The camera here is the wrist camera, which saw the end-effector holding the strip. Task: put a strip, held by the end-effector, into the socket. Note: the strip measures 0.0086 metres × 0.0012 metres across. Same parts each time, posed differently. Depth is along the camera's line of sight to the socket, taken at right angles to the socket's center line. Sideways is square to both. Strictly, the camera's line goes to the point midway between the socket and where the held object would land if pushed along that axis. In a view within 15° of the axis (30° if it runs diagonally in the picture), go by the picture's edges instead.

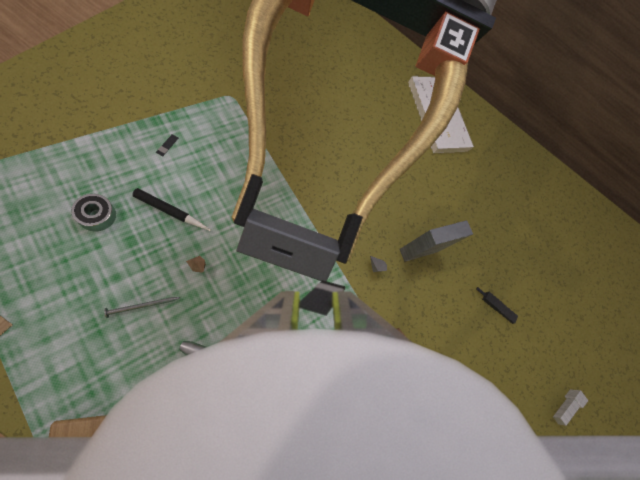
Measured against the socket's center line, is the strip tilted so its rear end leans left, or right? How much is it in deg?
Left, 15 deg
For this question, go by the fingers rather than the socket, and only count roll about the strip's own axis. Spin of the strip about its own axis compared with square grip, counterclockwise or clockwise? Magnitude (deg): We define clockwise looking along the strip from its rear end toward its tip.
Clockwise, 12 deg
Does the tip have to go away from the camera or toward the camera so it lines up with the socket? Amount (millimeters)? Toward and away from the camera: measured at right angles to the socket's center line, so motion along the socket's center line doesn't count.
Toward, 0.5 mm
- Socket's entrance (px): (282, 251)

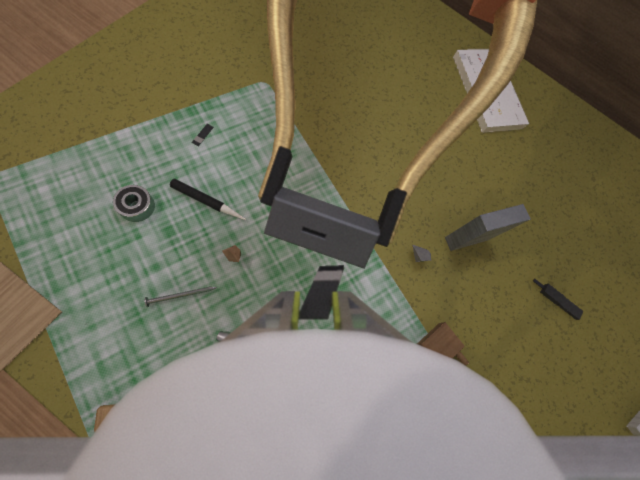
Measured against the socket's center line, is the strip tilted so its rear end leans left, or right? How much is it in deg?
Left, 6 deg
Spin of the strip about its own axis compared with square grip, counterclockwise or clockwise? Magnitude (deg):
Counterclockwise, 9 deg
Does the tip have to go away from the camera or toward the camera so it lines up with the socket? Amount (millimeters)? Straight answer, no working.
Toward, 6.6 mm
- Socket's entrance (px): (314, 233)

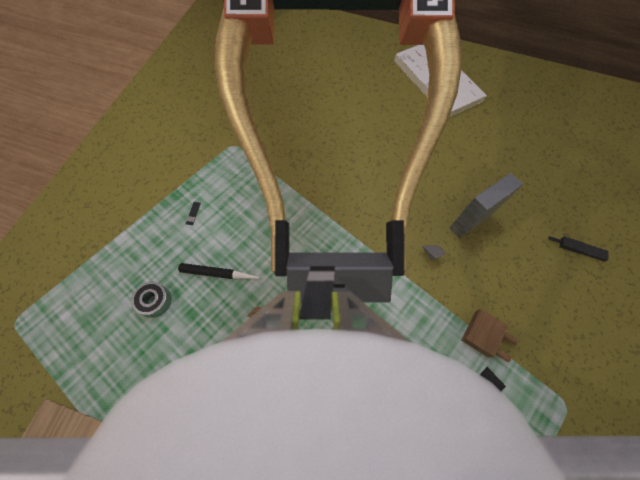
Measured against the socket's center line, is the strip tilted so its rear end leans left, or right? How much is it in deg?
Left, 6 deg
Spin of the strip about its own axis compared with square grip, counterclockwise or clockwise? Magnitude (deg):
Counterclockwise, 3 deg
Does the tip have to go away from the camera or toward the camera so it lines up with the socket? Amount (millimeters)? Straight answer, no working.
Away, 12.5 mm
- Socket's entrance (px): (333, 286)

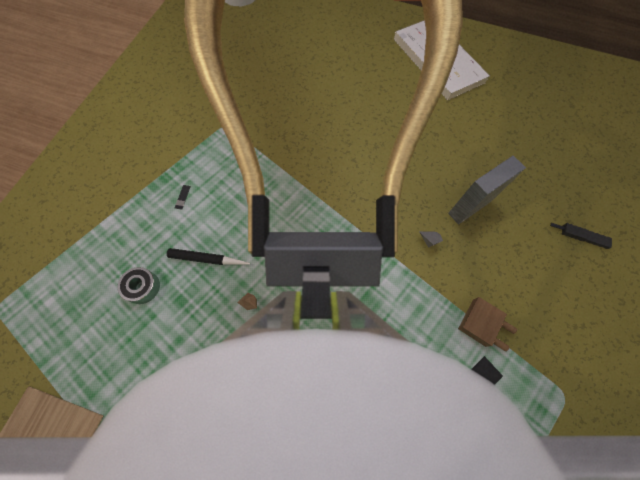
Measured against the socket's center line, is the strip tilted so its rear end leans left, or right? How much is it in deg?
0 deg
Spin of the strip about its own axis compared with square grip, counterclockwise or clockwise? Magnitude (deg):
0 deg
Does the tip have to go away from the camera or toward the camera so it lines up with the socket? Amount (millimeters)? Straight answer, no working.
0.0 mm
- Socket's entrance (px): (316, 268)

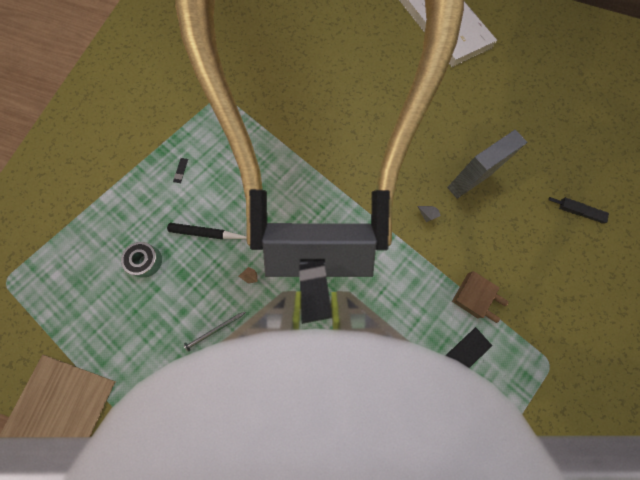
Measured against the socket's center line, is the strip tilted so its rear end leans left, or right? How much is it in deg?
Right, 4 deg
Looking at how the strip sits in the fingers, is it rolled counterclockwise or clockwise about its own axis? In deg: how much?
Counterclockwise, 11 deg
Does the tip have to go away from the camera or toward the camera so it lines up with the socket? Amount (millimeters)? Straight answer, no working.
Away, 2.3 mm
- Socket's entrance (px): (312, 261)

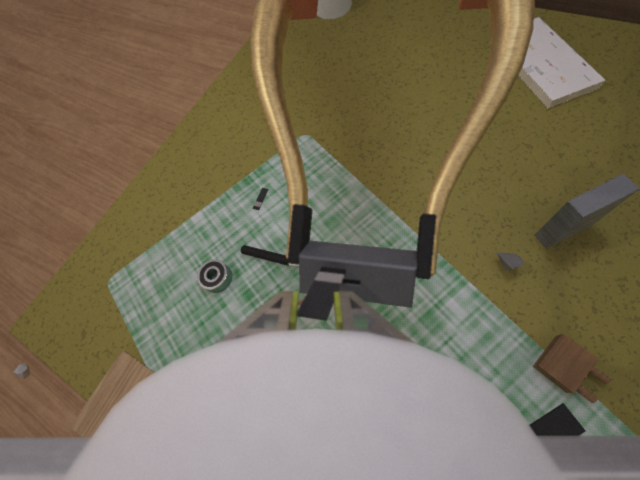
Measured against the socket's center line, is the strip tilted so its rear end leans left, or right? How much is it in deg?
Right, 1 deg
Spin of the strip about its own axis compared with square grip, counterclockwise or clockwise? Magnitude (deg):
0 deg
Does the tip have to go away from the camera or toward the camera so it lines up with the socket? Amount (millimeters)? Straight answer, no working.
Away, 2.7 mm
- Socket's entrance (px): (347, 281)

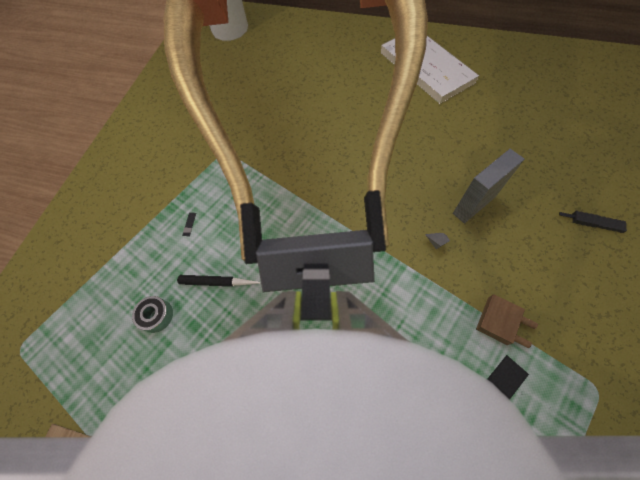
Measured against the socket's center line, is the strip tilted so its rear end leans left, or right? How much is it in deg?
Right, 1 deg
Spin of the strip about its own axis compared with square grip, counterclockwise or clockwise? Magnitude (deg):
0 deg
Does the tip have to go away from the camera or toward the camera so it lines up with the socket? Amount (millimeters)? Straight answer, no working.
Away, 2.3 mm
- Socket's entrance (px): (309, 269)

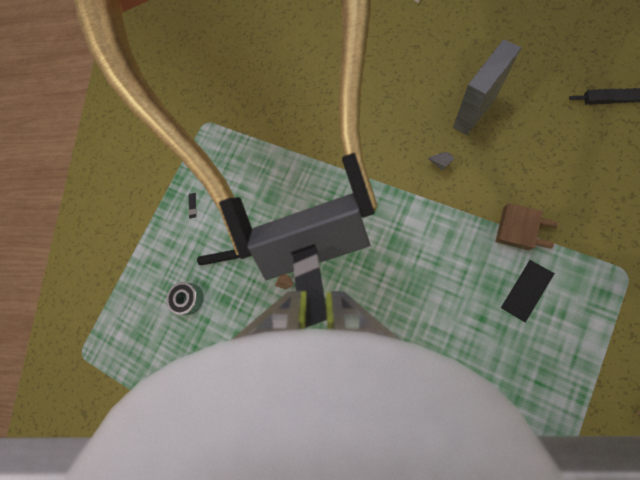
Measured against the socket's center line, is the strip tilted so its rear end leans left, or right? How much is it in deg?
Right, 4 deg
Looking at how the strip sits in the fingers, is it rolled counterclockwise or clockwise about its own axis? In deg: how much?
Counterclockwise, 26 deg
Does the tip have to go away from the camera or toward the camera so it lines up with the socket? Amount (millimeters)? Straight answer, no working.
Away, 1.4 mm
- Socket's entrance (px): (303, 250)
